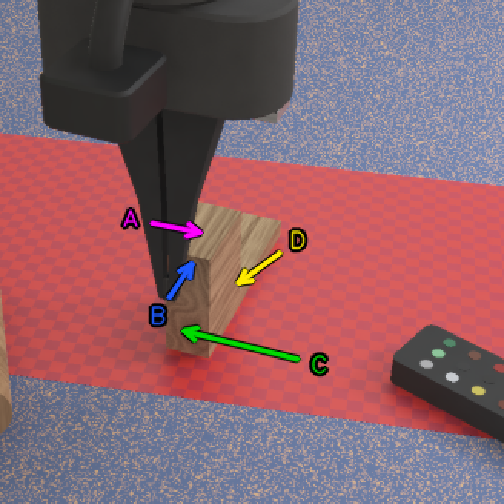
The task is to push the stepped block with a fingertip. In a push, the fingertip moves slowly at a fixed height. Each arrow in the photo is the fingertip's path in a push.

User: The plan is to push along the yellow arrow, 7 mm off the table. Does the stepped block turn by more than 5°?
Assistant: Yes.
